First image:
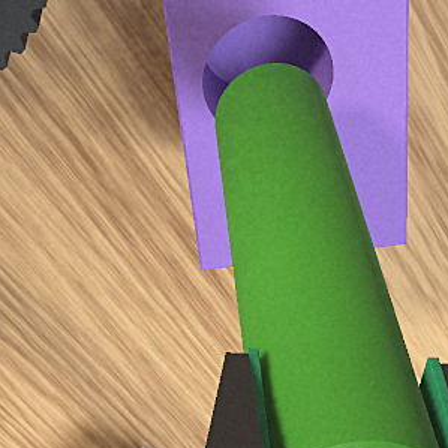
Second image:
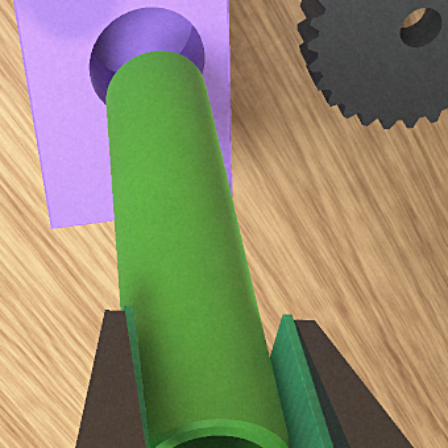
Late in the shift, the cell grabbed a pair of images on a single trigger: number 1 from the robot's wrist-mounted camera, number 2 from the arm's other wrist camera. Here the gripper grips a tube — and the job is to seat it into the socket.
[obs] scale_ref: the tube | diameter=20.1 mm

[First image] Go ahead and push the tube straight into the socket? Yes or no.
Yes. It's lined up and straight, so push it straight in.
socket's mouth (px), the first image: [267, 79]
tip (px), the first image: [271, 118]
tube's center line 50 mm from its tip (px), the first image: [303, 264]
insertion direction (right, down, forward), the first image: [0.04, -0.67, 0.74]
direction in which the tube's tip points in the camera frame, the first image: [0.03, -0.64, 0.76]
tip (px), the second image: [155, 98]
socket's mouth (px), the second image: [146, 64]
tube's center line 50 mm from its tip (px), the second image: [177, 241]
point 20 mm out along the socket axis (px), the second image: [154, 106]
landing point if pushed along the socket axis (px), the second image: [149, 65]
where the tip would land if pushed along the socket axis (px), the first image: [264, 79]
